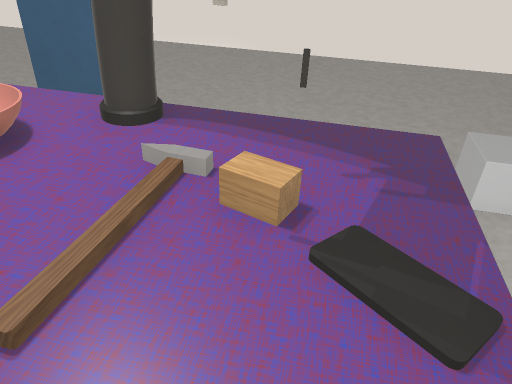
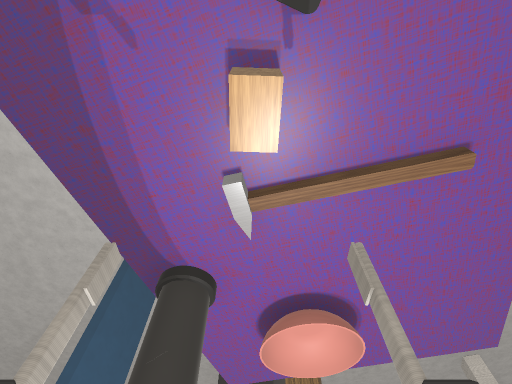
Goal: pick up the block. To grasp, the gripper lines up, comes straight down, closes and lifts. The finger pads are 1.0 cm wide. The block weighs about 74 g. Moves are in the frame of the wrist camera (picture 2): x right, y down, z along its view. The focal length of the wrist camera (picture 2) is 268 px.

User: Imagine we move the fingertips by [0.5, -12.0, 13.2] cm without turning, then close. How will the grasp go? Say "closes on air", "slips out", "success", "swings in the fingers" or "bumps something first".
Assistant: success

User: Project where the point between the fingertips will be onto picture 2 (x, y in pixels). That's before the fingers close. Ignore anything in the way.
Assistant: [250, 92]

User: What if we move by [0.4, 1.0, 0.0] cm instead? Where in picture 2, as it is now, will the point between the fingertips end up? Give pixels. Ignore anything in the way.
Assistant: [242, 271]

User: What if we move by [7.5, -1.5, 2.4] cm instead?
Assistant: [376, 213]

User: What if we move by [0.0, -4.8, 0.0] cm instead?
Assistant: [233, 143]

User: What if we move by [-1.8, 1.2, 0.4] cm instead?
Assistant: [194, 274]

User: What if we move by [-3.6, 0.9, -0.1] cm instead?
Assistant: [151, 270]

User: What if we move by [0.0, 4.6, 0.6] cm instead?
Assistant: [234, 345]

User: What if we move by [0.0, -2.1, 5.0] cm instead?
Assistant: [240, 200]
